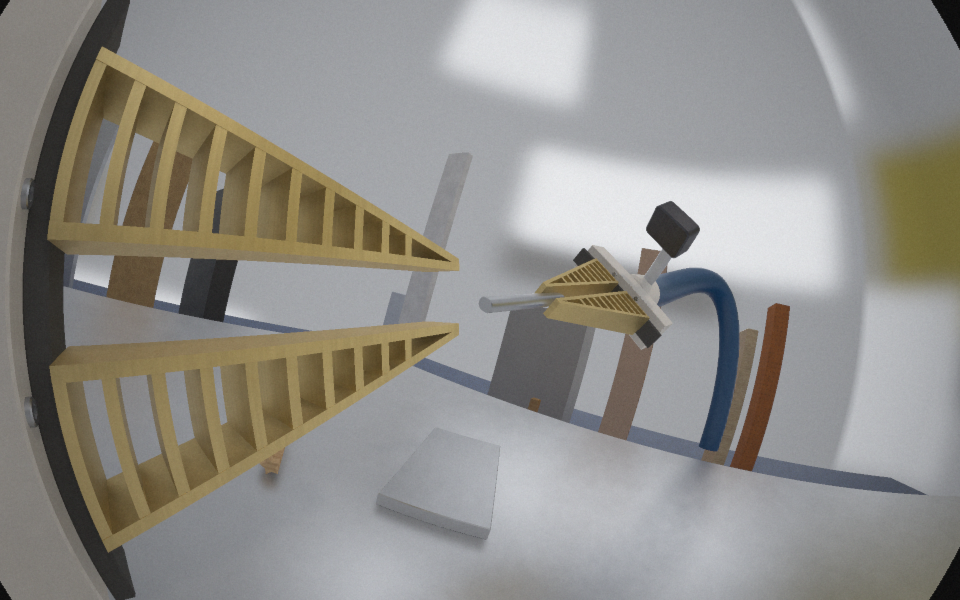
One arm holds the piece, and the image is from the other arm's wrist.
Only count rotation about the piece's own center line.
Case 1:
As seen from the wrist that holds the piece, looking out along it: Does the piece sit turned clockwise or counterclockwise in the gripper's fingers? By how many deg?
Clockwise, 25°

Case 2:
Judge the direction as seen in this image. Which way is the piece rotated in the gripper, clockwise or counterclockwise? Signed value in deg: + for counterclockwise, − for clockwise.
25

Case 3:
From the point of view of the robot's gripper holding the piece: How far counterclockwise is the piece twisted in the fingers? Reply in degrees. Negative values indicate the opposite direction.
-25

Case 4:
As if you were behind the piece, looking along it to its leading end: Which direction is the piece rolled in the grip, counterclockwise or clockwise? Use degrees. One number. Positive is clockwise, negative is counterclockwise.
25
